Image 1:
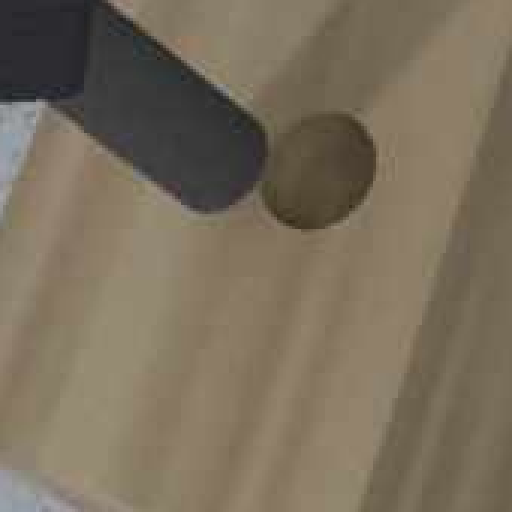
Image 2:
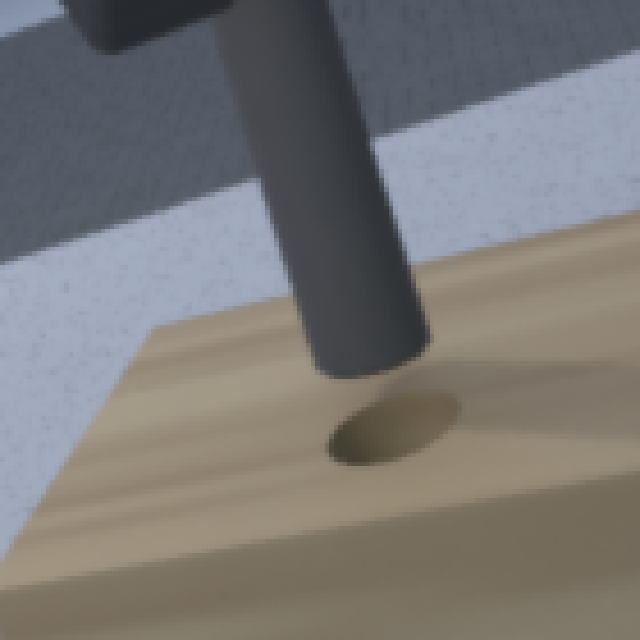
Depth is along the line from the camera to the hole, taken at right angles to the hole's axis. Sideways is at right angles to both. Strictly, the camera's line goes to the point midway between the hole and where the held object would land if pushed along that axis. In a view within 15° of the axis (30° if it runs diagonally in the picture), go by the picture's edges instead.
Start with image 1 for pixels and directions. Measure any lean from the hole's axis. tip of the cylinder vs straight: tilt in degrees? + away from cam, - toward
-6.9°

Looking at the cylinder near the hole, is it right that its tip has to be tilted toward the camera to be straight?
No

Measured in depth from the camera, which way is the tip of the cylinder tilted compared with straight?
Toward the camera

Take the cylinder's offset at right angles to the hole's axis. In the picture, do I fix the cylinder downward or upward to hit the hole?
Fix it upward in the picture.

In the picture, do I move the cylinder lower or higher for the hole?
Move it higher in the picture.

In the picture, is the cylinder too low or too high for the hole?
It's too low in the picture.

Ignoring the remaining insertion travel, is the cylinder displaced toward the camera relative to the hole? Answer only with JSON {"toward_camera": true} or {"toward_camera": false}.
{"toward_camera": false}

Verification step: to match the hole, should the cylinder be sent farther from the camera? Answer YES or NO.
NO

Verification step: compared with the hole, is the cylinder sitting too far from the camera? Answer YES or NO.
YES
